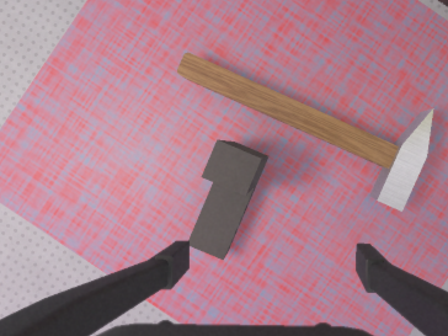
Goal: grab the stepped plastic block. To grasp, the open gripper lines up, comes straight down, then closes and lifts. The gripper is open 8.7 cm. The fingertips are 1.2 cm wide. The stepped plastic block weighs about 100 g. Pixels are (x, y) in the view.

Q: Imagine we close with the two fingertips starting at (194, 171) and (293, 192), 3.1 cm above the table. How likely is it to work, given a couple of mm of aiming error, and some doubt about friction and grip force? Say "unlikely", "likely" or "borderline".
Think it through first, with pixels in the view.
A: Way in: clear.
The fingers overlap it by 3.1 cm from their tips.
Width at the pads: 3.8 cm
Once gripped, the pads press on it about 5° from head-on.
Weight: about 100 g
Center of mass: (232, 186), 0.8 cm horizontally from the middle of where it's gripped
The pads can hold that.
Answer: likely
